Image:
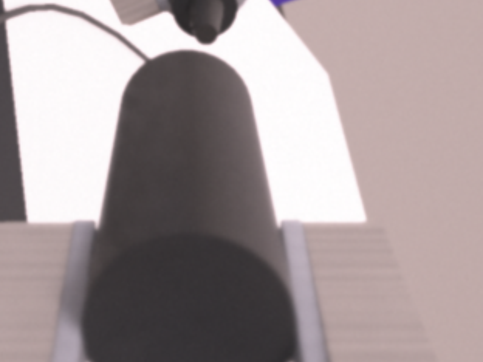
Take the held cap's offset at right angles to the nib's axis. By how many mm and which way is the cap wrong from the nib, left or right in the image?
3 mm left
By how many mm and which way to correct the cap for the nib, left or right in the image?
3 mm right
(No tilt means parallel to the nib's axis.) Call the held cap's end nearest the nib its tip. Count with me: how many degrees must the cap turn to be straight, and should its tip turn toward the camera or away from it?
7.0 degrees, toward the camera.
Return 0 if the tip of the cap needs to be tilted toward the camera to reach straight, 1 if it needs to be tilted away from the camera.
0
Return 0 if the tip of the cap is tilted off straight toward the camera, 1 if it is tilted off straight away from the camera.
1
